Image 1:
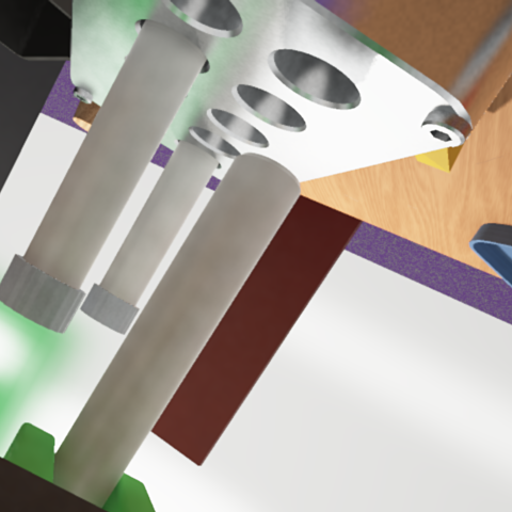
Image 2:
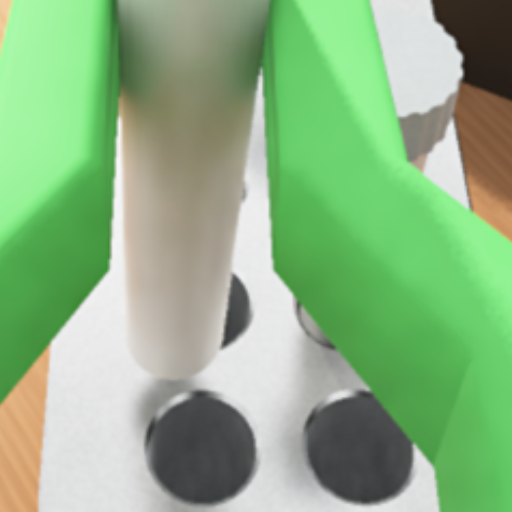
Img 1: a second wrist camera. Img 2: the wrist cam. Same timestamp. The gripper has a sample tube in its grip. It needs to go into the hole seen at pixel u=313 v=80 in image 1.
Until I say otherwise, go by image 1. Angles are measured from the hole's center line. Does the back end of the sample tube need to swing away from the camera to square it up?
Yes
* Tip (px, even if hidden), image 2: (173, 333)
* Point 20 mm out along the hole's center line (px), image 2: (204, 383)
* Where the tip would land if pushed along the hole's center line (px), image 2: (174, 373)
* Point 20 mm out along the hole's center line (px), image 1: (245, 193)
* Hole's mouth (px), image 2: (203, 446)
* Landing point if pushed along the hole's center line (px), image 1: (308, 108)
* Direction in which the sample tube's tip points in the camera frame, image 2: [-0.03, 0.62, 0.78]
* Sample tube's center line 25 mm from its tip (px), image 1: (197, 288)
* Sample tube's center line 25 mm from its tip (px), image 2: (178, 257)
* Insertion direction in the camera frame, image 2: [0.00, 0.70, 0.72]
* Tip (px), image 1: (269, 172)
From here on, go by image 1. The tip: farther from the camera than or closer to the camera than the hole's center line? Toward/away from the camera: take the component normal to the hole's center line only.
Farther
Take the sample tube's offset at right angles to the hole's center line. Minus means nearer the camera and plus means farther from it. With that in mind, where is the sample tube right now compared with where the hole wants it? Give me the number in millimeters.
+11.7 mm
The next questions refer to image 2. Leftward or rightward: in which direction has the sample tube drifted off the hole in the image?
Leftward
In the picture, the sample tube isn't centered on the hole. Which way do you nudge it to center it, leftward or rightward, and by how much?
Rightward, 4.2 mm
